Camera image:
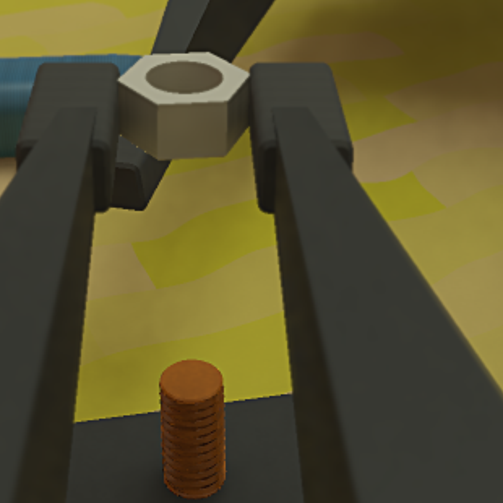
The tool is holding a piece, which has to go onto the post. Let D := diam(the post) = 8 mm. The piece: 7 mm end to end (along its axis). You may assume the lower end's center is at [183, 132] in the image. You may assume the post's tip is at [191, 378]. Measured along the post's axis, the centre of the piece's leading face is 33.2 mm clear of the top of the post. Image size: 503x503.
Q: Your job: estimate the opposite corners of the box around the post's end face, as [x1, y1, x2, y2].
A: [159, 358, 222, 400]

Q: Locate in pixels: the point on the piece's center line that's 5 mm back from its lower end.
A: [184, 91]

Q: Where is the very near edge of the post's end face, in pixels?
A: [192, 400]

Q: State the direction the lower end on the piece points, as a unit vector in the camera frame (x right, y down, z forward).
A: [-0.01, 0.94, 0.33]

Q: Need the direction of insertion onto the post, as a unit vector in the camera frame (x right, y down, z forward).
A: [0.03, 0.94, 0.33]

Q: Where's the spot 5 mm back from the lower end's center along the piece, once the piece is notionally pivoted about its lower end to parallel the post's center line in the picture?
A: [182, 91]

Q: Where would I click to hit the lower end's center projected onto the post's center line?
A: [183, 133]

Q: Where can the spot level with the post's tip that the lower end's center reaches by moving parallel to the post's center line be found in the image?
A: [191, 377]
